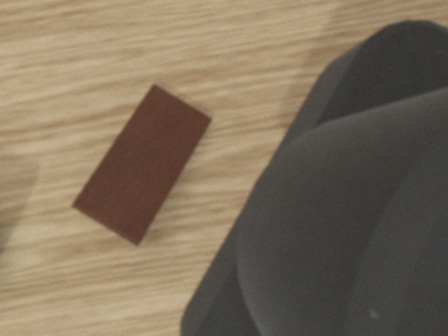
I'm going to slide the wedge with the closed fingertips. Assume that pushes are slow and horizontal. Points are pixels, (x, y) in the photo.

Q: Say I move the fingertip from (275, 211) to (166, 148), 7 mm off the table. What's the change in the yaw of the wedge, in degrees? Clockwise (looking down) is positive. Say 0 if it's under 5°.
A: -22
